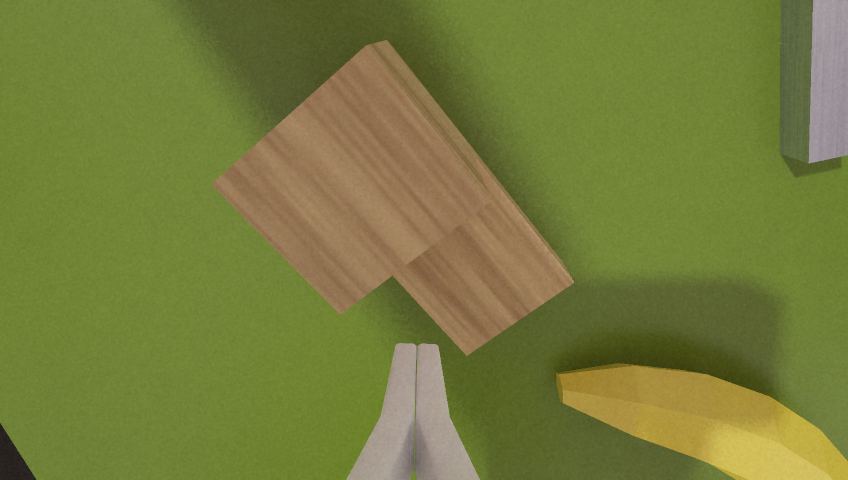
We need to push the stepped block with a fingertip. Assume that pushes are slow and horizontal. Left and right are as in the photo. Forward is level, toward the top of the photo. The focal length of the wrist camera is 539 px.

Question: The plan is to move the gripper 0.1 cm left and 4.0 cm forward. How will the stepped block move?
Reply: It slides along with almost no turn.
